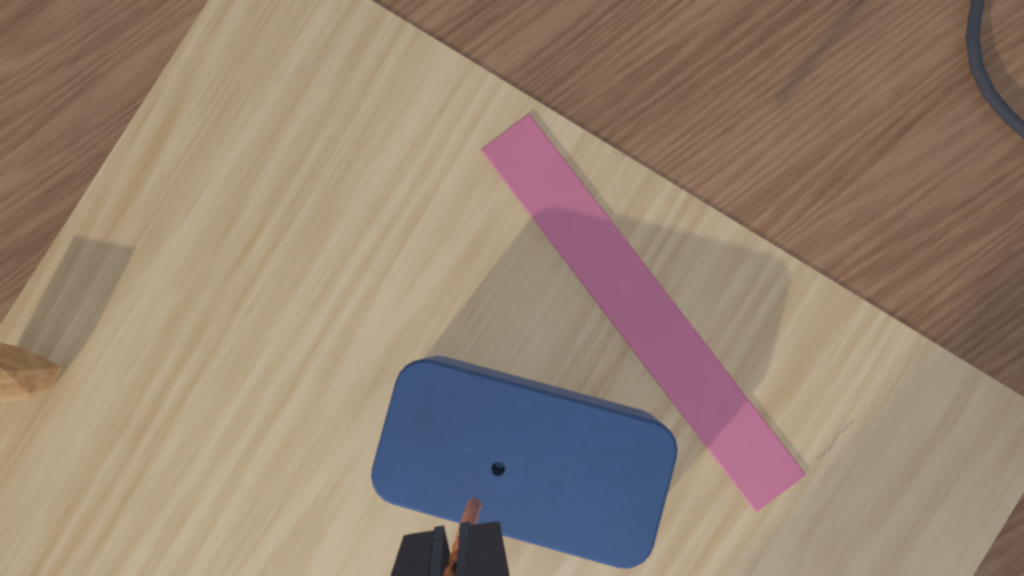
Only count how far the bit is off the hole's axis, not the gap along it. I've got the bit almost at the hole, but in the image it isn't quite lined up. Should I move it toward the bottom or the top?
top
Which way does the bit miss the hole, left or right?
left
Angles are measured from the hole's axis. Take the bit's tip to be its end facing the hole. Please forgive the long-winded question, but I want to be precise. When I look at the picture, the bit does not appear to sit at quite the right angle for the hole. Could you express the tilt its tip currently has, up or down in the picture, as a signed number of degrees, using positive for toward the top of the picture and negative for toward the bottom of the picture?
+3°
